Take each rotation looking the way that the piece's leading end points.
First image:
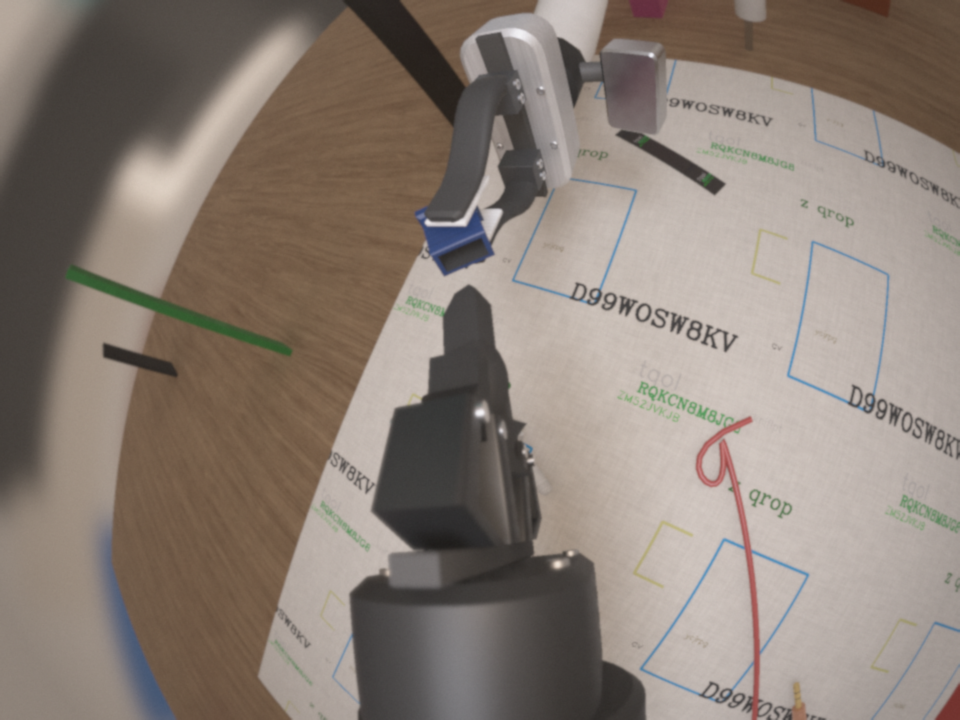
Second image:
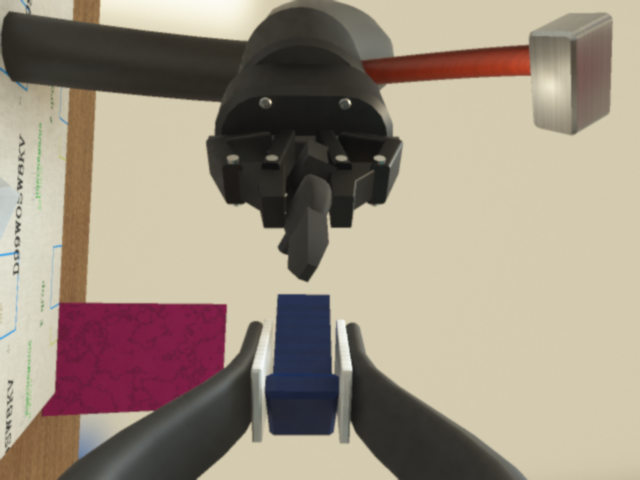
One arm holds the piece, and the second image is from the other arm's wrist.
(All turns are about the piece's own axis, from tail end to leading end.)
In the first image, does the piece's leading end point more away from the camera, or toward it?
Away
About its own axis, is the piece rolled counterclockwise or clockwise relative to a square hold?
Counterclockwise
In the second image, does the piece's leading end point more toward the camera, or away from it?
Toward
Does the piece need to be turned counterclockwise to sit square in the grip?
No
